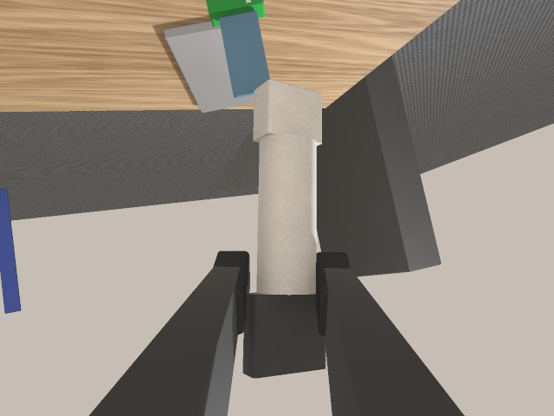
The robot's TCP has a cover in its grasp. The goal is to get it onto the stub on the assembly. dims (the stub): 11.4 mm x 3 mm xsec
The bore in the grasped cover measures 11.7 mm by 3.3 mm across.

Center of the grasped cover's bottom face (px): x=288, y=91
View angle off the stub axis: 67.0 degrees

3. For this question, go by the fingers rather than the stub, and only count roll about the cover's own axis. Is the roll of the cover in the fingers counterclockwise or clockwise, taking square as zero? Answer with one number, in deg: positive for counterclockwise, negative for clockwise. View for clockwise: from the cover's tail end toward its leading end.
-31.5

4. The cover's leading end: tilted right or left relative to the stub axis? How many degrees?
Right, 11.6 degrees
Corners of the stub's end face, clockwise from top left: x=236, y=96, x=269, y=89, x=269, y=91, x=236, y=98
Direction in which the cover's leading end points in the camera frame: [0.01, -0.99, 0.13]
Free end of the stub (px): x=252, y=93
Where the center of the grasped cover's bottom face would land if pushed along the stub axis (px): x=285, y=79
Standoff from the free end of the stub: 4 mm

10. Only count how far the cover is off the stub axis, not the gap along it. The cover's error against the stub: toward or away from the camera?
Toward

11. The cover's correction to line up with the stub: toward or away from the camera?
Away
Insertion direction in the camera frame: [-0.19, -0.97, 0.12]

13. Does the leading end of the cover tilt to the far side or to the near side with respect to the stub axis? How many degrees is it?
Far side, 0.9 degrees

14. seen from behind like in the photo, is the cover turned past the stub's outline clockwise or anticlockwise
clockwise

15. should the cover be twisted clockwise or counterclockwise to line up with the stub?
counterclockwise

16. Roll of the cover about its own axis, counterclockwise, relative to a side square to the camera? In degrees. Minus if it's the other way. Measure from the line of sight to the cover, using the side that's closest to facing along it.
-31.8
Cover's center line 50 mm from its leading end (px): x=286, y=272
